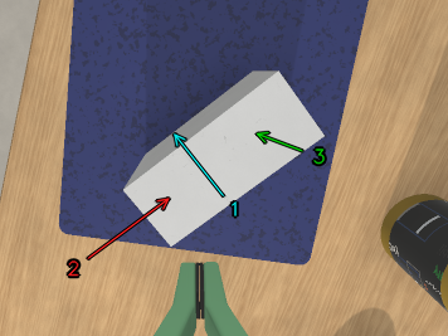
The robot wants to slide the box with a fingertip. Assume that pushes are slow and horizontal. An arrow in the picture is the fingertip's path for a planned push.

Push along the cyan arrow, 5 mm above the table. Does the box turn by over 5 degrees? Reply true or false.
true
